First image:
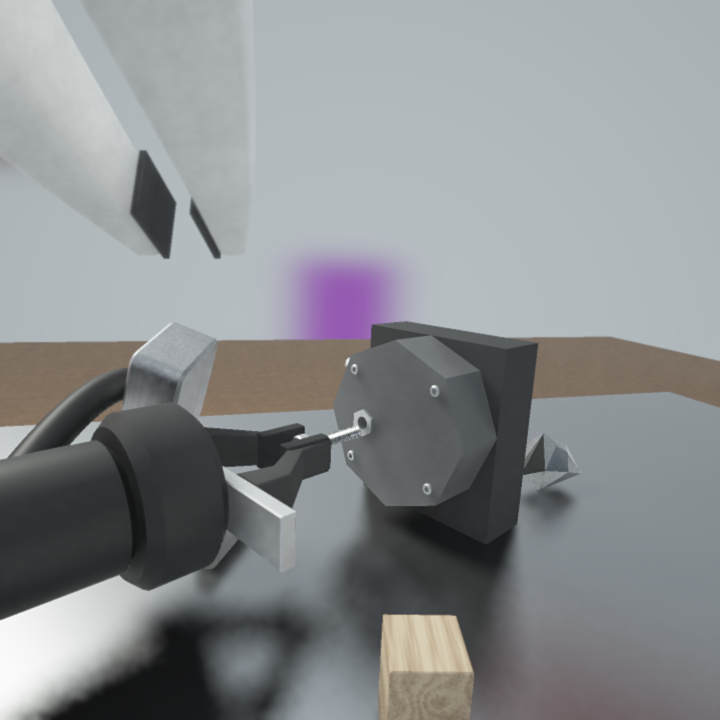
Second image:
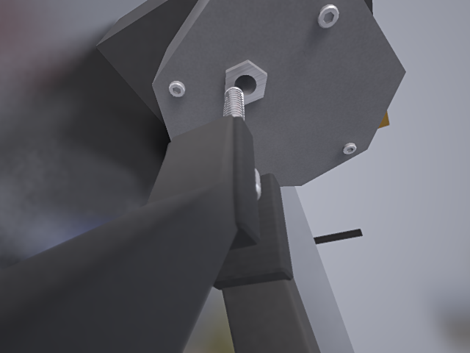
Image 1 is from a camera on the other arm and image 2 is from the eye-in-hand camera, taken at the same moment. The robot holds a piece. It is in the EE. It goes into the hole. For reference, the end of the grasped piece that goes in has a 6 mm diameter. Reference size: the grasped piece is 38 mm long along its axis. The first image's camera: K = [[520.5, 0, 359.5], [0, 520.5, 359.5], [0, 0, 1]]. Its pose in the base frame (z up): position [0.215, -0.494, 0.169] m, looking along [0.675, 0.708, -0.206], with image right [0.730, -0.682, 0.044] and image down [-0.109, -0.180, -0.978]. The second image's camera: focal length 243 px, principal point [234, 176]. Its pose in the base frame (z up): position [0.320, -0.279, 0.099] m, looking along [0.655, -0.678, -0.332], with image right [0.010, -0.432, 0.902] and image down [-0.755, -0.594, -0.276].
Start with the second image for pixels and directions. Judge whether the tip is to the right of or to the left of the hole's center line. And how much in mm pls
left, 3.6 mm

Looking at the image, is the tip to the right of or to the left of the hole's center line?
left

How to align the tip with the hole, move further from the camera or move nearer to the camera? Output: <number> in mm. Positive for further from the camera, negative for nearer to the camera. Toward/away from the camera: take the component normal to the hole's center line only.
-1.4

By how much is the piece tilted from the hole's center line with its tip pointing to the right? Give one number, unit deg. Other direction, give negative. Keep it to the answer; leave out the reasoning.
0
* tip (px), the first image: [357, 431]
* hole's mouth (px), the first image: [362, 422]
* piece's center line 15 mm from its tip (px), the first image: [335, 437]
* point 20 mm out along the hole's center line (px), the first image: [332, 431]
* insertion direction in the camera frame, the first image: [0.71, -0.11, 0.69]
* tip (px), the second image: [234, 95]
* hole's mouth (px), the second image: [245, 85]
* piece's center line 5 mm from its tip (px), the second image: [233, 104]
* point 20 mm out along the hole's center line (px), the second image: [247, 126]
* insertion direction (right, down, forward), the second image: [0.00, -0.77, 0.64]
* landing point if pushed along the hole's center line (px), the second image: [234, 90]
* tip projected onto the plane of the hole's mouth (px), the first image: [361, 430]

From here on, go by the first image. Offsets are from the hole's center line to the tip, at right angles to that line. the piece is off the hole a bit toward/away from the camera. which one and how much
away, 1.8 mm
